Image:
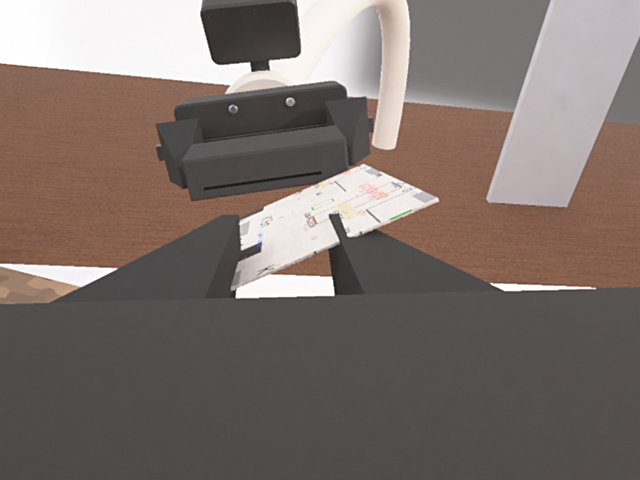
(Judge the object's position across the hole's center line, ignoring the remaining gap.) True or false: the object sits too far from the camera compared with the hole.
False

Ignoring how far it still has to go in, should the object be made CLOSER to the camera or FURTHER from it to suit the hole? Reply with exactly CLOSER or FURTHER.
FURTHER

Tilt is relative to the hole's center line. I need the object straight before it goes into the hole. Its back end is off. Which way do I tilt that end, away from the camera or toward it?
Away from the camera.

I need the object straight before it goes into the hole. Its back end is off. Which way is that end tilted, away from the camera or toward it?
Toward the camera.

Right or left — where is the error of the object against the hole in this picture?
Right

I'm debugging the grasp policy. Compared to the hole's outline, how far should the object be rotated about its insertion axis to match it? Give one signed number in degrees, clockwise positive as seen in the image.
15°

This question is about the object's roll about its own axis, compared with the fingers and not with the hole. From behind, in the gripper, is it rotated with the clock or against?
against

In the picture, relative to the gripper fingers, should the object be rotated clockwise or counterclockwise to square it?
It should be rotated clockwise.

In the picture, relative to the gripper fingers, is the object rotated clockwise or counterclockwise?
It's rotated counterclockwise.
